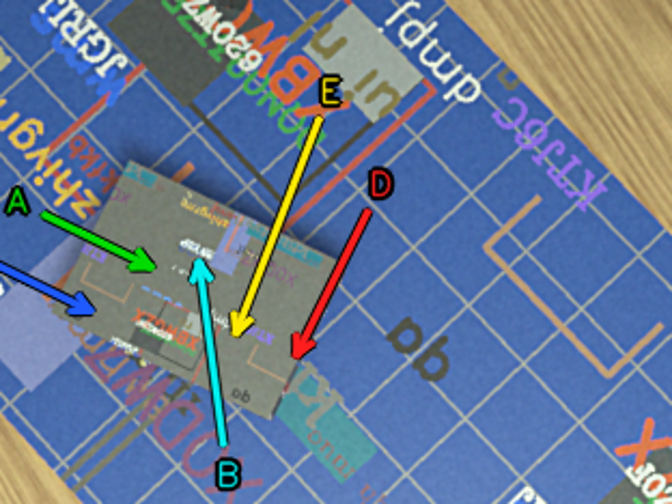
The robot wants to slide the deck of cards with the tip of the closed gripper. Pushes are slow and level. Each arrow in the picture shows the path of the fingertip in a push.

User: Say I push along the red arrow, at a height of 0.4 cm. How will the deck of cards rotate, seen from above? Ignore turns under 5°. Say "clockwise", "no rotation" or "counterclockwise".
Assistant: clockwise
